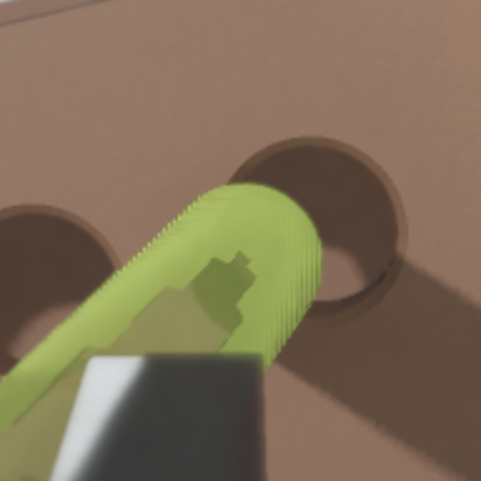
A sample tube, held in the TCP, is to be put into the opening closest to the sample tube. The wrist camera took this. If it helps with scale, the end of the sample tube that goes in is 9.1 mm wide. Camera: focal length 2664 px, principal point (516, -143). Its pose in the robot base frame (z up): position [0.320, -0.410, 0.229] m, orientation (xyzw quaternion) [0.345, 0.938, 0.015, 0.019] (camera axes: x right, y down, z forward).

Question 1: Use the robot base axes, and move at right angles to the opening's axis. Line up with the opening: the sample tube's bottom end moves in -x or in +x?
-x
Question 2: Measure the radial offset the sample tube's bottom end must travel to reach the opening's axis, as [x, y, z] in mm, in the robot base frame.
[-3.5, 1.4, 0.0]
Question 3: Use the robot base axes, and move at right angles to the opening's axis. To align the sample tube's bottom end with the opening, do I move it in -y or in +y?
+y
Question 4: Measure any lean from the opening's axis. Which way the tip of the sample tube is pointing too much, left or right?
It points too much to the right.
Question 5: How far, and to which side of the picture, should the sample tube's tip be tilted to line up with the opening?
2.2° to the left
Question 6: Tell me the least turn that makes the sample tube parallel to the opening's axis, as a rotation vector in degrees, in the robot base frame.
[-1, -2, 0]
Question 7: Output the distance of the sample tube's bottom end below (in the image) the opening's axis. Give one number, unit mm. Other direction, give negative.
1
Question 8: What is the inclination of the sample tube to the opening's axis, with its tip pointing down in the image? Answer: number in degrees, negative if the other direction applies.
-0.1
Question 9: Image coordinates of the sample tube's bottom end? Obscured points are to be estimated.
(247, 258)
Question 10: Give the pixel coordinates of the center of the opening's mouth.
(310, 233)
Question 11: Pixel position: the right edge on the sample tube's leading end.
(317, 259)
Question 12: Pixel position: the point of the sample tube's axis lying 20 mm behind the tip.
(181, 335)
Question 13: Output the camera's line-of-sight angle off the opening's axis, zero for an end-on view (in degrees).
11.9°
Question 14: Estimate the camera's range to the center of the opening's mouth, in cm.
15.8 cm
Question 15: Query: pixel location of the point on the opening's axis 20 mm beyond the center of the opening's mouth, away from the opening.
(270, 305)
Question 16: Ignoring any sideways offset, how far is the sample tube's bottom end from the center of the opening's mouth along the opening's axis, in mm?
Hard to tell when looking along the axis: about 0 to 10 mm. A side view would settle it.
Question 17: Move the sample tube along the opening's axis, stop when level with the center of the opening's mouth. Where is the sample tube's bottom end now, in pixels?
(249, 254)
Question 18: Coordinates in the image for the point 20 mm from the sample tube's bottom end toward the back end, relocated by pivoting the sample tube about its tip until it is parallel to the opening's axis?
(197, 334)
